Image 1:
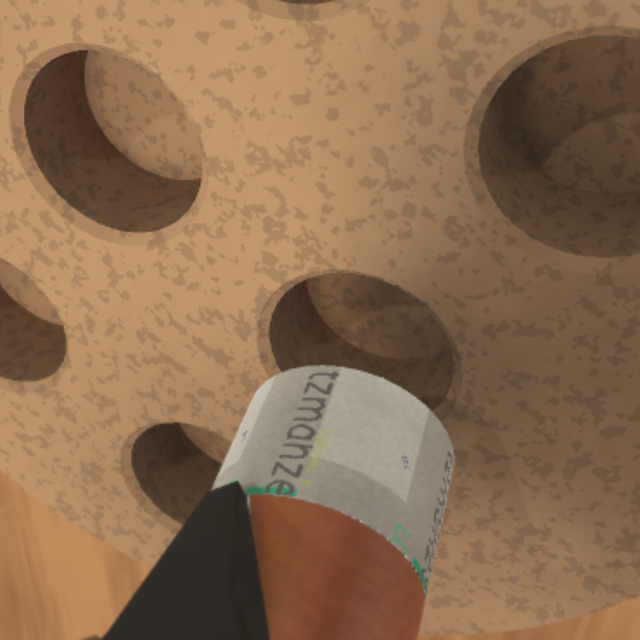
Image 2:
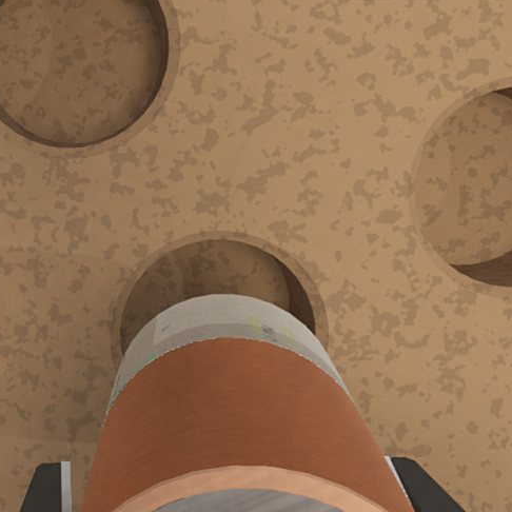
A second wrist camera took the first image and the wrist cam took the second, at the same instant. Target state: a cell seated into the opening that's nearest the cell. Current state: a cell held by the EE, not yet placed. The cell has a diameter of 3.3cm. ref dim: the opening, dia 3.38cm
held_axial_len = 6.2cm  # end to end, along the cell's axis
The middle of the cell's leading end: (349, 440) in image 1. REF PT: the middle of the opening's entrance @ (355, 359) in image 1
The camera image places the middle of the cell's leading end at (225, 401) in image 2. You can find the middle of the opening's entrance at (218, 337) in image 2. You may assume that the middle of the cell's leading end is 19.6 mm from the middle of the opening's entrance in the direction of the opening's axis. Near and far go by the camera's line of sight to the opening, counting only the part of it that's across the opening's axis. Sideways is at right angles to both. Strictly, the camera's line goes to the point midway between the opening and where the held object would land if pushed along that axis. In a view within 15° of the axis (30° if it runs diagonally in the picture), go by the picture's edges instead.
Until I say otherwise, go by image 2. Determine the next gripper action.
Swing the cell's rear end 5 deg to the right and 3 deg further from the camera, pivoting on its leading end. Move the cell 3.3 mm to the right and 3.3 mm nearer to the camera. Then push it straight in.

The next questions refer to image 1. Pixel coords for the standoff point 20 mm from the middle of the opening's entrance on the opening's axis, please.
(320, 437)

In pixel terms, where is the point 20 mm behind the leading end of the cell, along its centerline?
(314, 547)

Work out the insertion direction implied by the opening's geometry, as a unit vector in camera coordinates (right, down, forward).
[0.34, -0.54, 0.77]

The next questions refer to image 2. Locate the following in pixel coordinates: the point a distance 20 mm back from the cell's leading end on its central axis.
(231, 456)

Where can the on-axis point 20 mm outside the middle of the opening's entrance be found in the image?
(237, 374)

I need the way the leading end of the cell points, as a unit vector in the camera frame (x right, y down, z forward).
[0.16, -0.12, 0.98]

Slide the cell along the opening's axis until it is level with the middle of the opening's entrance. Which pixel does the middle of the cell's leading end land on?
(208, 362)

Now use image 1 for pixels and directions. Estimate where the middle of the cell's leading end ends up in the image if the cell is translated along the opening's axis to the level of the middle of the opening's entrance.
(381, 363)
